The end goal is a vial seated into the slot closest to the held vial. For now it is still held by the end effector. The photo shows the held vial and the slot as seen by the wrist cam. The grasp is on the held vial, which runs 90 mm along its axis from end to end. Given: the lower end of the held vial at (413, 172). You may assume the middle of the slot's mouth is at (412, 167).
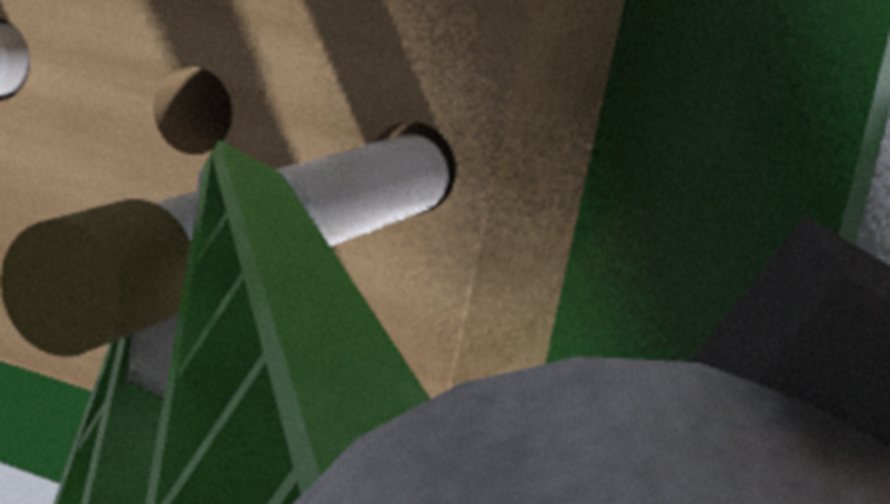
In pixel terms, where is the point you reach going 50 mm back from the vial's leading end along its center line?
(251, 225)
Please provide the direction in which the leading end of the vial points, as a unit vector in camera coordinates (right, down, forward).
[0.43, -0.13, 0.89]
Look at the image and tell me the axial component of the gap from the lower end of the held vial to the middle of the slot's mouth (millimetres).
1.3 mm
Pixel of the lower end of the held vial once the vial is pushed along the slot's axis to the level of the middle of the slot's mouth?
(416, 171)
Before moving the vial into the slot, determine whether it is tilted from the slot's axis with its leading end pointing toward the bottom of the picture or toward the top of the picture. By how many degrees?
0°
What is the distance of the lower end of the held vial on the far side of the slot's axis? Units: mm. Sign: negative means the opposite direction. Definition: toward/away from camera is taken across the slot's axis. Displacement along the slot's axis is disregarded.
-0.4
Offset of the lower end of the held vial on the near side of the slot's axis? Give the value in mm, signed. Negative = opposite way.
0.4
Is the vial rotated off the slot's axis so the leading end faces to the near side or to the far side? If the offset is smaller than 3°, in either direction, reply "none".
none
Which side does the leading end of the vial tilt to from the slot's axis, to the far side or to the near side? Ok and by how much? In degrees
0°
